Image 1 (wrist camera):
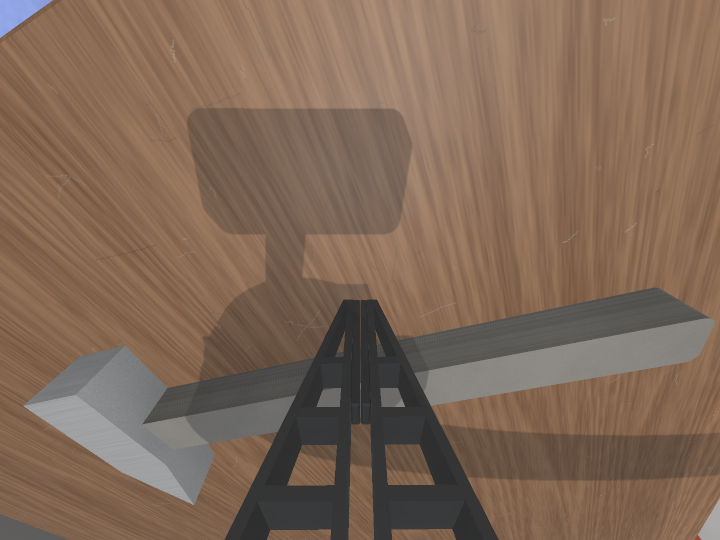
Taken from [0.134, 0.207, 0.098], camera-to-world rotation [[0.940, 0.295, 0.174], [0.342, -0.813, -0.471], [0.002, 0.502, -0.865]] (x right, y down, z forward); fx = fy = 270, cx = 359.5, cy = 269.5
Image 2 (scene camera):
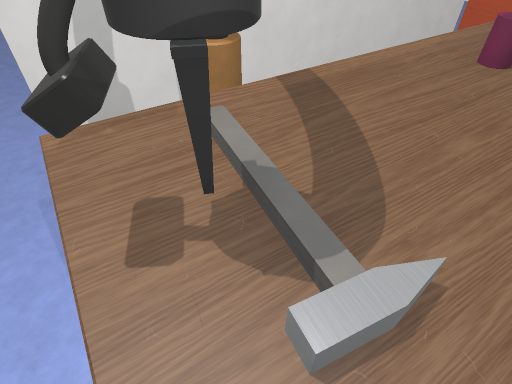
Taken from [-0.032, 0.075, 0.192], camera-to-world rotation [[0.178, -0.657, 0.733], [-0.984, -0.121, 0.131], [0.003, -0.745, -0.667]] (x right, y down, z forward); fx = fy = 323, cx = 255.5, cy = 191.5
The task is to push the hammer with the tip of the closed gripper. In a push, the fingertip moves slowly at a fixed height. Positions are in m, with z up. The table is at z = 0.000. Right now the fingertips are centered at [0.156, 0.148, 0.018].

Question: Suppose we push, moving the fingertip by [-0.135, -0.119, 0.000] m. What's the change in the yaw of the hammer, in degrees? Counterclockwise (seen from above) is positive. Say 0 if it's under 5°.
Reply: 50

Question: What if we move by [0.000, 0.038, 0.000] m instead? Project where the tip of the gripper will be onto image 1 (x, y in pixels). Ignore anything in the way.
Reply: [402, 217]

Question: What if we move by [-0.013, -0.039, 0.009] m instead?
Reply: [297, 387]
